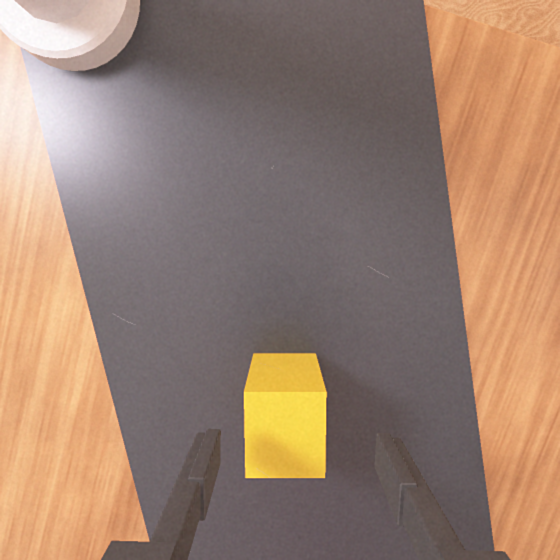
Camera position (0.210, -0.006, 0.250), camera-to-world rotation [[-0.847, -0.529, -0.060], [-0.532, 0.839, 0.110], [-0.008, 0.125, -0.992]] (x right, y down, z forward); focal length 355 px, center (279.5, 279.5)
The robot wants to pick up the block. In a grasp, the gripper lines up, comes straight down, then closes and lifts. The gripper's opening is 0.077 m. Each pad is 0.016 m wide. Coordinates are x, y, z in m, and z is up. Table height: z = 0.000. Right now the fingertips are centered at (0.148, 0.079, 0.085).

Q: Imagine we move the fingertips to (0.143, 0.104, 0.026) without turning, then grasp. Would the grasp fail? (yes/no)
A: no

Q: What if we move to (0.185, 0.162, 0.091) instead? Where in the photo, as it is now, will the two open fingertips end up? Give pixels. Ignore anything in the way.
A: (70, 547) and (224, 551)

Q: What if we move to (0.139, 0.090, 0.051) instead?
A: (233, 434) and (362, 437)

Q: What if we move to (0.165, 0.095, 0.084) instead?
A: (175, 453) and (329, 457)

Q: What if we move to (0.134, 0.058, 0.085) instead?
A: (266, 426) and (422, 430)
